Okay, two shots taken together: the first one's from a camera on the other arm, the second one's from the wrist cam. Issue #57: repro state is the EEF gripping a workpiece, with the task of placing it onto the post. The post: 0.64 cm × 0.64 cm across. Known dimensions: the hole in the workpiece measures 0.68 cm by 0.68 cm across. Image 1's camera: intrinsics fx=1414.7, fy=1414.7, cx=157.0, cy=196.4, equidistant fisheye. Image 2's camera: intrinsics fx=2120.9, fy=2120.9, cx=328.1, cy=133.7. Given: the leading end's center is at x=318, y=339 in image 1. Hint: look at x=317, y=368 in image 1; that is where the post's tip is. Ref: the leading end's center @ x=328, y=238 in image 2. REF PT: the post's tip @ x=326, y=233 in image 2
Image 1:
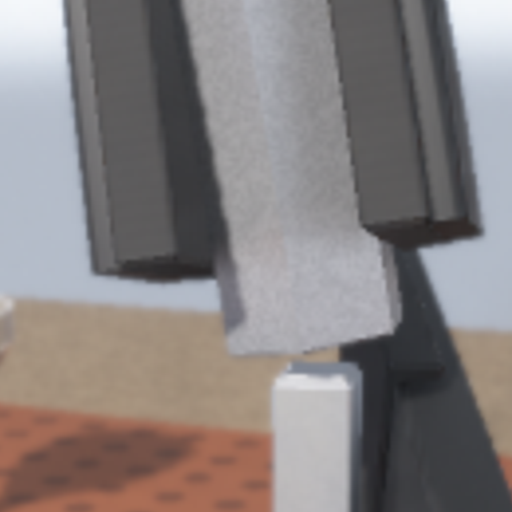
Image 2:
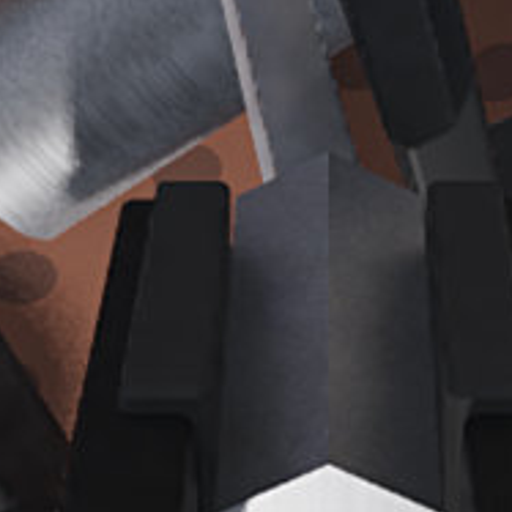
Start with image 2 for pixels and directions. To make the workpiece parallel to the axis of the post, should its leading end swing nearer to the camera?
yes
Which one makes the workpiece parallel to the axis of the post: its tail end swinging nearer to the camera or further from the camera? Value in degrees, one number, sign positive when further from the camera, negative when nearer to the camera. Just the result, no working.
5
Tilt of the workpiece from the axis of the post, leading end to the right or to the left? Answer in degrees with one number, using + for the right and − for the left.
8
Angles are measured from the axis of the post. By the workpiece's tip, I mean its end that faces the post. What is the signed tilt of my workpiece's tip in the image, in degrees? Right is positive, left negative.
8°
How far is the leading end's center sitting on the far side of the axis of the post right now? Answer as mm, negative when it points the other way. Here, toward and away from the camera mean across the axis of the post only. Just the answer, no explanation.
-1.3
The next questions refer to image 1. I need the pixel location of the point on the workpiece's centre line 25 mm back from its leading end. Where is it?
x=267, y=29
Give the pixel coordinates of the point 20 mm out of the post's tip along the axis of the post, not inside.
x=315, y=116
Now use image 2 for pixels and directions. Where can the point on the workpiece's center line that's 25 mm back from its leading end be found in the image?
x=328, y=474
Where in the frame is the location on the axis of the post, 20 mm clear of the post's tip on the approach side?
x=375, y=422
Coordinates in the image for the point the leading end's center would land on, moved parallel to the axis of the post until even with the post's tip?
x=323, y=220
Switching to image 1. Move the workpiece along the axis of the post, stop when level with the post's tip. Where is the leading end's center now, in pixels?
x=318, y=364
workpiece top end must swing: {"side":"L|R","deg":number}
{"side":"R","deg":9}
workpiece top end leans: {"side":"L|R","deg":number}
{"side":"L","deg":9}
